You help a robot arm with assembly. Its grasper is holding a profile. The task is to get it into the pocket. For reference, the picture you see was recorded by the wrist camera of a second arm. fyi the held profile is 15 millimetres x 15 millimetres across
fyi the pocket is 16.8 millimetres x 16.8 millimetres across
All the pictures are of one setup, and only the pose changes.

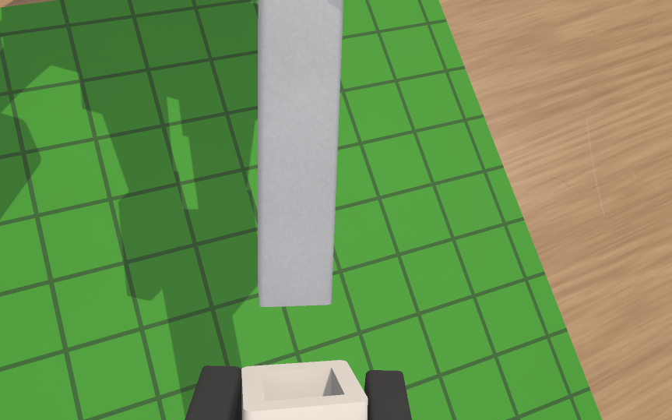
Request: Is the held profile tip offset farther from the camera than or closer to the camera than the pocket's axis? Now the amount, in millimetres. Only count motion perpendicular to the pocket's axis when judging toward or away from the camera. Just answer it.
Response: Farther, 0.3 mm
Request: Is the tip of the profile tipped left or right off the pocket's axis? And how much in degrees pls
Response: Left, 1°
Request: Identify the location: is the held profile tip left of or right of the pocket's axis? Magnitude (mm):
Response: Left, 1.7 mm
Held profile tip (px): (293, 292)
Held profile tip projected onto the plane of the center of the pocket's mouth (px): (293, 382)
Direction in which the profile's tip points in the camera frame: [-0.06, 0.96, 0.27]

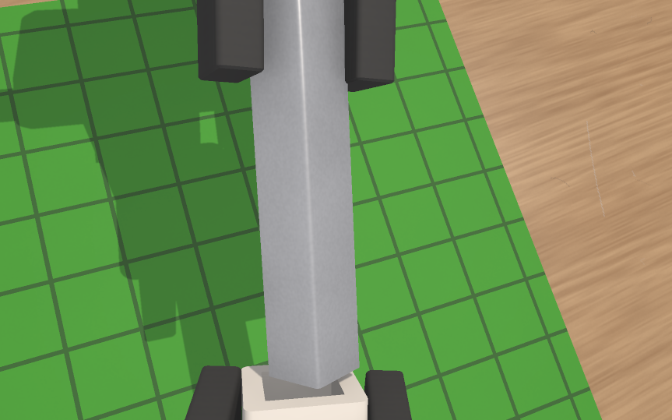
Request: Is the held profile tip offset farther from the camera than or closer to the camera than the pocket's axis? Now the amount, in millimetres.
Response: Farther, 0.3 mm
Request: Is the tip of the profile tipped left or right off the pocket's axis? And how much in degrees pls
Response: Right, 3°
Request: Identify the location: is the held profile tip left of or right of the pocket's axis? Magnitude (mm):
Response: Right, 3.1 mm
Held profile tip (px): (314, 371)
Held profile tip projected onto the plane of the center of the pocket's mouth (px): (314, 381)
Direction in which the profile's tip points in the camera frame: [0.04, 0.99, 0.13]

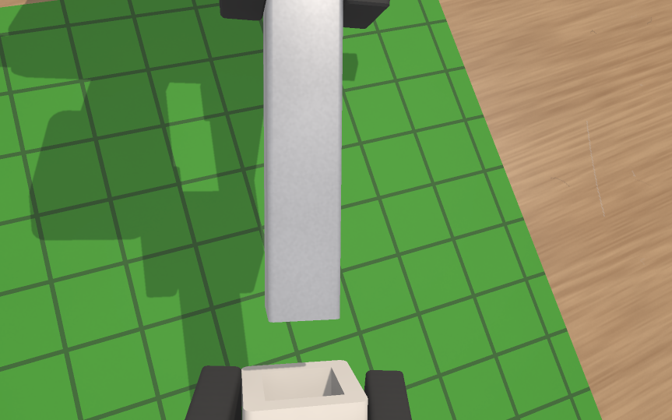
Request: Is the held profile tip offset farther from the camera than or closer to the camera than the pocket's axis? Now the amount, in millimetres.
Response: 0.0 mm
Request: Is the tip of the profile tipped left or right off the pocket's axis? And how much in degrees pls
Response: 0°
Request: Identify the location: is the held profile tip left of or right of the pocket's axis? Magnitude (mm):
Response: 0.0 mm
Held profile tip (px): (301, 311)
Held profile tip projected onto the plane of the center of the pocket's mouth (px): (300, 382)
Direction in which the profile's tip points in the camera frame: [-0.02, 0.99, 0.12]

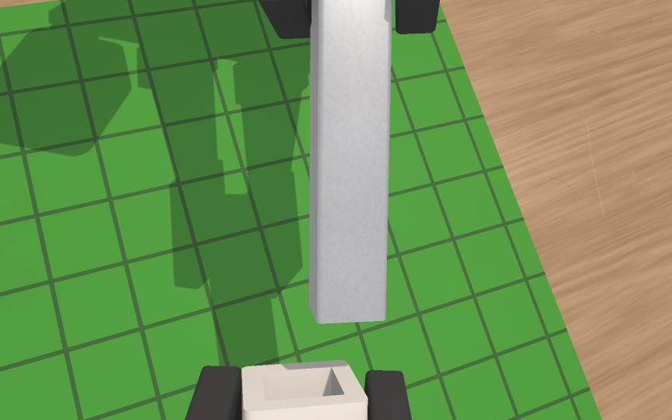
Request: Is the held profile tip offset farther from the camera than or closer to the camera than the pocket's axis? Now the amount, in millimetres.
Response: Farther, 0.7 mm
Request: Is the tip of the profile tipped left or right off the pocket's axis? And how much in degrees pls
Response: 0°
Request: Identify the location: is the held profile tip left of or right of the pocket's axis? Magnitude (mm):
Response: Right, 10.0 mm
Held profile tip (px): (346, 313)
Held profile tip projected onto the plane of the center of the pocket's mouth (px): (345, 380)
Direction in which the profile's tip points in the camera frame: [-0.02, 0.99, 0.12]

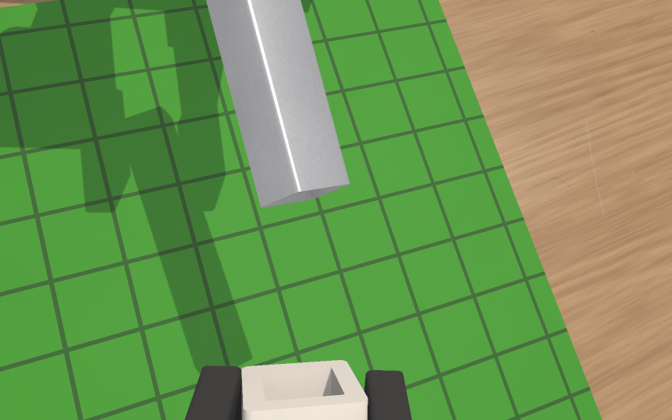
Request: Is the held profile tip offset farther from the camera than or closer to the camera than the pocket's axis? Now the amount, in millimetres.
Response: Farther, 2.4 mm
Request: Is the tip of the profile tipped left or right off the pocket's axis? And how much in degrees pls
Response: Right, 15°
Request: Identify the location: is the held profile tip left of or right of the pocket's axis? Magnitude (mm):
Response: Right, 0.9 mm
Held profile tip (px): (305, 196)
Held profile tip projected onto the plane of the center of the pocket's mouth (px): (304, 378)
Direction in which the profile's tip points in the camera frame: [0.26, 0.97, -0.02]

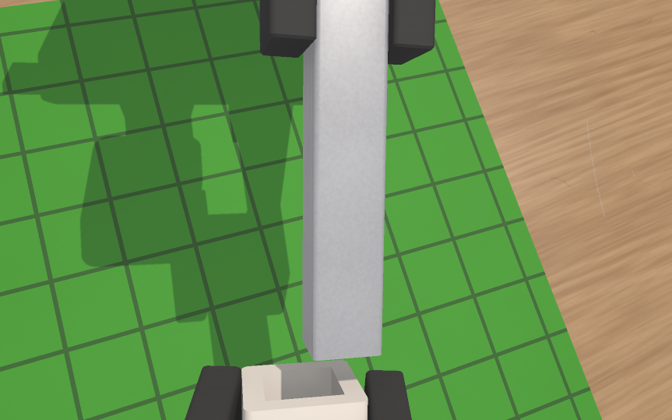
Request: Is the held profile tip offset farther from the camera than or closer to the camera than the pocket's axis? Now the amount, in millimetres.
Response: Closer, 0.9 mm
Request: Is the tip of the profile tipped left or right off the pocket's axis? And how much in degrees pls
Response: 0°
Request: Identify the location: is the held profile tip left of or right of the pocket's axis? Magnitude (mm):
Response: Right, 8.8 mm
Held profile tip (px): (340, 346)
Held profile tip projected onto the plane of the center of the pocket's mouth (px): (340, 383)
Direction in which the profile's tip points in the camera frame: [-0.02, 0.99, 0.13]

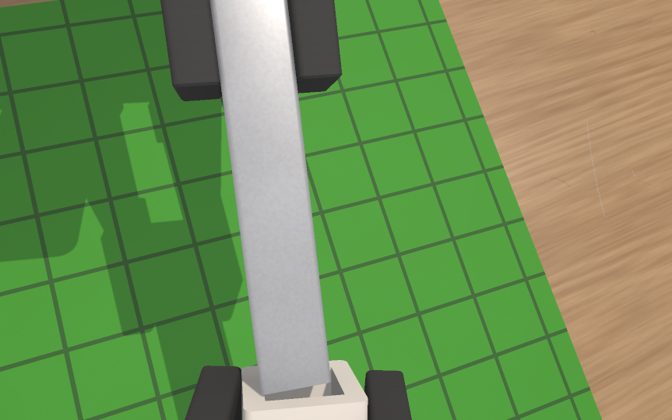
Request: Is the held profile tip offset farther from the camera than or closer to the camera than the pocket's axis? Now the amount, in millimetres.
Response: Farther, 0.4 mm
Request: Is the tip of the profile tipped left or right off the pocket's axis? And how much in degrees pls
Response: Right, 7°
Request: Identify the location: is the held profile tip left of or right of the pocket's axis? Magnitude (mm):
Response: Left, 1.6 mm
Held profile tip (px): (293, 376)
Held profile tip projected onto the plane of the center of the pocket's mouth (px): (293, 382)
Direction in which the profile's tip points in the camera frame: [0.10, 0.99, 0.12]

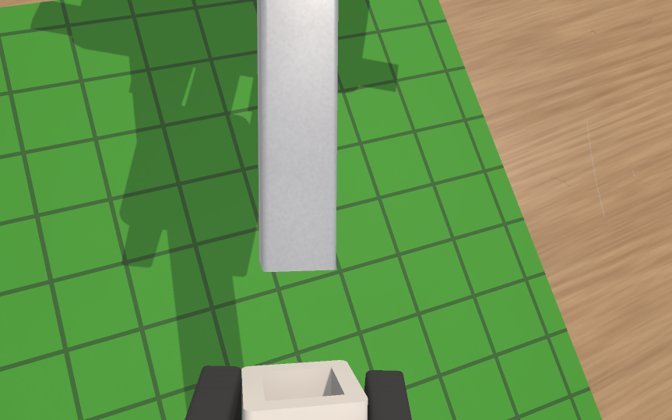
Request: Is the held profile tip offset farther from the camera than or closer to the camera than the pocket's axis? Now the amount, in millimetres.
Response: Closer, 1.3 mm
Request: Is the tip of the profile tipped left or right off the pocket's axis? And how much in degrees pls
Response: 0°
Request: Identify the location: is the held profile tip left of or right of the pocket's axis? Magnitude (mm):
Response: Left, 1.1 mm
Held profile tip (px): (296, 264)
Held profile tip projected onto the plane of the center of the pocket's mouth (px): (296, 385)
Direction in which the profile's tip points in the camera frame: [-0.02, 0.99, 0.12]
